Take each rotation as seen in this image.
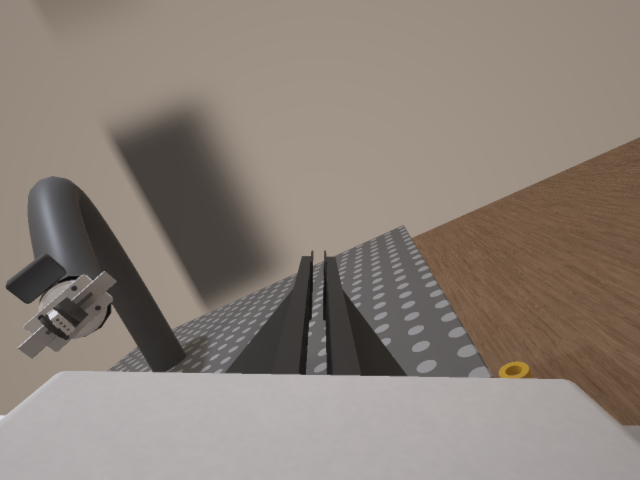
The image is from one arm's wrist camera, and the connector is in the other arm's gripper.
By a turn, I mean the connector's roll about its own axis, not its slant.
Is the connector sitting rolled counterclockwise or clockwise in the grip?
clockwise
